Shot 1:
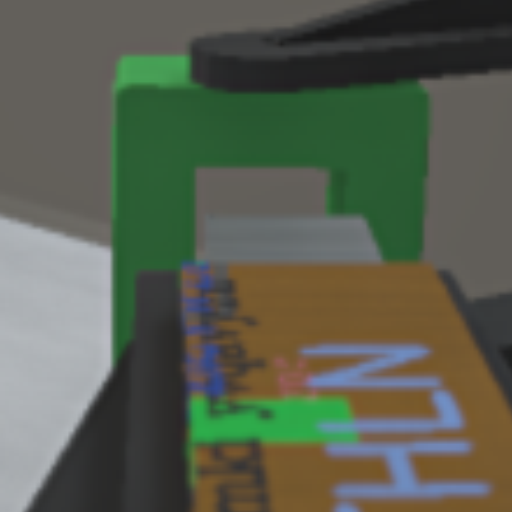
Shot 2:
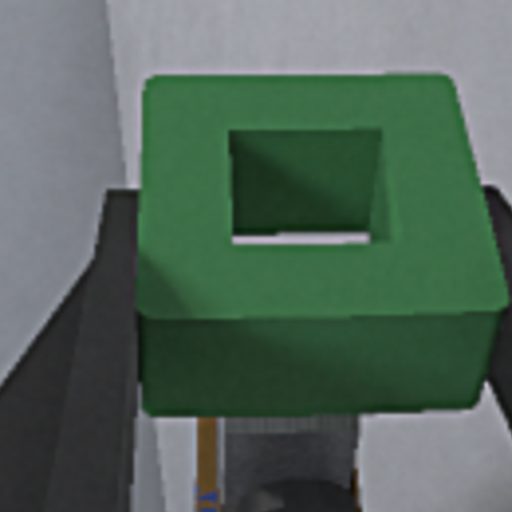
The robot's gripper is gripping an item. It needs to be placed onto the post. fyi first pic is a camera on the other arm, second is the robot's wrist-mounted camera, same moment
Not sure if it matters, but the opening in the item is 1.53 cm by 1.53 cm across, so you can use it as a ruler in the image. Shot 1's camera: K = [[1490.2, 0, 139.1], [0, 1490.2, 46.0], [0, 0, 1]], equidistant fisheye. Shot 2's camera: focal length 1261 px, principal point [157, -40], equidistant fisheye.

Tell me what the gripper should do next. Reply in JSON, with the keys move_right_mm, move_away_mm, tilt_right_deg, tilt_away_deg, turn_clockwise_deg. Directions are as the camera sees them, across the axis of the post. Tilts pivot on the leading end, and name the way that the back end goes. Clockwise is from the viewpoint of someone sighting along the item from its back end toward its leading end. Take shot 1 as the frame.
{"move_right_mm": 0.0, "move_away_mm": -0.2, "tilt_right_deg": 0, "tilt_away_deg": 0, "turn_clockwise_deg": 0}
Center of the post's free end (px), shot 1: [281, 289]
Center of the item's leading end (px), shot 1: [269, 239]
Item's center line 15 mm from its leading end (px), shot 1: [259, 197]
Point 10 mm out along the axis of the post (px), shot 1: [273, 254]
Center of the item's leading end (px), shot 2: [301, 289]
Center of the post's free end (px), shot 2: [289, 378]
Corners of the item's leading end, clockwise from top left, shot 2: [145, 180], [433, 176], [482, 411], [139, 419]
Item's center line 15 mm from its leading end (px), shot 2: [312, 184]
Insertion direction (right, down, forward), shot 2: [0.01, 0.83, 0.56]
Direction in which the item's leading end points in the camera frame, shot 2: [0.01, 0.83, 0.56]
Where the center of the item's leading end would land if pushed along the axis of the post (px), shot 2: [291, 379]
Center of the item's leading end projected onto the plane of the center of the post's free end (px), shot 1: [281, 292]
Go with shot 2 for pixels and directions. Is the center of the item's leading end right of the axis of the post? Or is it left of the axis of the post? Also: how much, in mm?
Right, 0.2 mm
